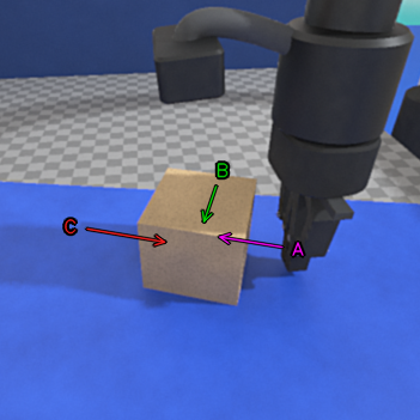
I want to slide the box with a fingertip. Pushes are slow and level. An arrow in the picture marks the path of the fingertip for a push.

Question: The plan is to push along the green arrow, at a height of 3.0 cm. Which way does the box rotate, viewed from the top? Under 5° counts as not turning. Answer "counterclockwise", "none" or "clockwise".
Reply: none
